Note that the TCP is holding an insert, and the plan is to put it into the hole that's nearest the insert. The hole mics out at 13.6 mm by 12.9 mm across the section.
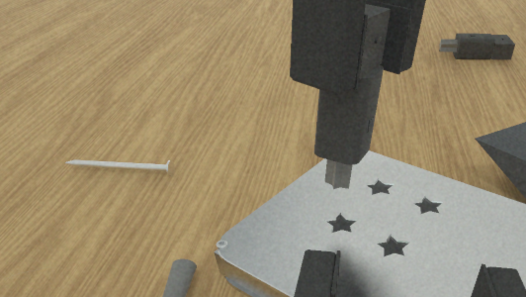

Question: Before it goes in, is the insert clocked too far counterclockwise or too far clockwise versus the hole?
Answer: counterclockwise
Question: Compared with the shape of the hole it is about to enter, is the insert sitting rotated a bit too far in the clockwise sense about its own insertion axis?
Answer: No
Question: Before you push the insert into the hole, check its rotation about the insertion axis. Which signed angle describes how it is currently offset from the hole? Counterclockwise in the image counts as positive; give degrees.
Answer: +13.6°
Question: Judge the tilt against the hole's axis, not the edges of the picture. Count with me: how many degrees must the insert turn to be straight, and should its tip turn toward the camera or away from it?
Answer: 5.6 degrees, away from the camera.
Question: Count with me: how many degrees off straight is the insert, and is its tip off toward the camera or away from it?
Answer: 5.6 degrees, toward the camera.
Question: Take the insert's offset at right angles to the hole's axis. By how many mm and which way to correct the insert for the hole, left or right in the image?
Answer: 1.7 mm right
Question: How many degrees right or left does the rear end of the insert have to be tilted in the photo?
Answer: 6.3° left.
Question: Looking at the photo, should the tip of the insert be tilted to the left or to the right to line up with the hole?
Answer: To the right.
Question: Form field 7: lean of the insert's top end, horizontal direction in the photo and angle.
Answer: Right, 6.3°
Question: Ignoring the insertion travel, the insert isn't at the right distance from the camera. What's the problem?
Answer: It's too far from the camera.
